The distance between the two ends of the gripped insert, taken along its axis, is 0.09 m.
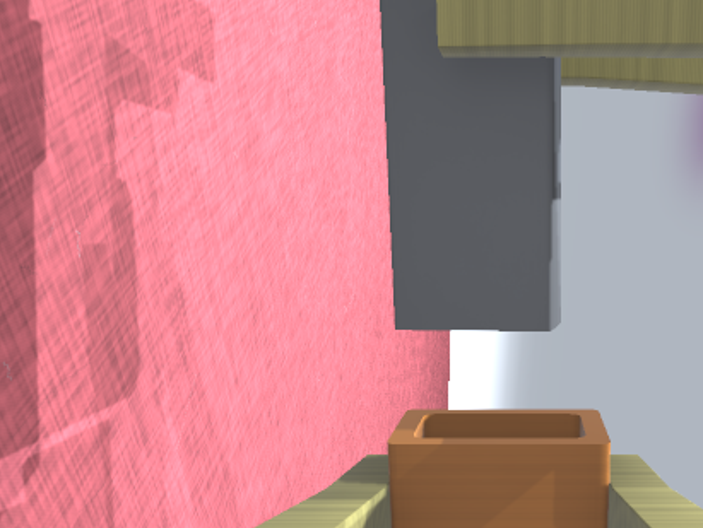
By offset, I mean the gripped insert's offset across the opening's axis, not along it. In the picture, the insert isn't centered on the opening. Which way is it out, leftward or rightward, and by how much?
Leftward, 4 mm

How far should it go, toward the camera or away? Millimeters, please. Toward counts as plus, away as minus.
+9 mm

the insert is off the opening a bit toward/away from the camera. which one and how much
away, 9 mm
